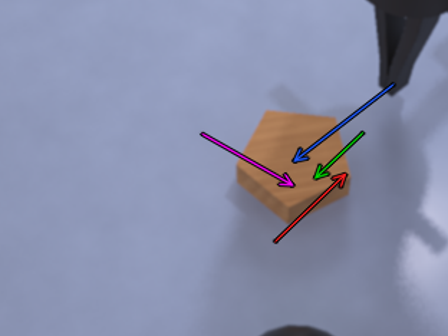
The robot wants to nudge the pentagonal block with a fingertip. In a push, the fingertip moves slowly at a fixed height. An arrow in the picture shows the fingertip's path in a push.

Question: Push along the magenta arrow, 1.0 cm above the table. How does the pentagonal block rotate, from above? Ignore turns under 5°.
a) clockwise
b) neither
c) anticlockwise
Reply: c
